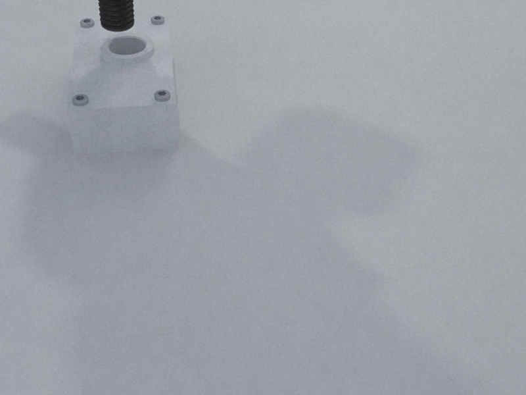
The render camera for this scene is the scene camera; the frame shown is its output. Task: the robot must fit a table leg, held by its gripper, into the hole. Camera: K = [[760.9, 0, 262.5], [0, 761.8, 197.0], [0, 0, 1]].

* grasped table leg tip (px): (117,23)
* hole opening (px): (127,45)
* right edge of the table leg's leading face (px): (133,23)
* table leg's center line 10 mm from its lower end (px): (116,4)
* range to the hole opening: 36.8 cm
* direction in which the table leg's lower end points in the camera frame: [-0.06, 0.75, 0.66]
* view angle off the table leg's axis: 61°
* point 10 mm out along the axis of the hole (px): (124,25)
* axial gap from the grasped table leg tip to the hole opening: 9.2 mm
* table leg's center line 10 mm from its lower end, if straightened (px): (115,3)
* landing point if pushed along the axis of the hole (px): (119,41)
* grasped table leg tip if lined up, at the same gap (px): (125,27)
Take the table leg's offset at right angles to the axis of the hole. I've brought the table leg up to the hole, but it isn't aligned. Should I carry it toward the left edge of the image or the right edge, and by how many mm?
The right edge, 3.2 mm
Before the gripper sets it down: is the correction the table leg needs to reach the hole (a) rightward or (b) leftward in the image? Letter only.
a
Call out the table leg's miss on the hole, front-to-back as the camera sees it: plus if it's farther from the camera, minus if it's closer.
+3.6 mm
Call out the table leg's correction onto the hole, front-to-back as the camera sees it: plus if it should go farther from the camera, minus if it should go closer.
-3.6 mm
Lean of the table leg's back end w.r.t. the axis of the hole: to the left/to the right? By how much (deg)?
right, 2°
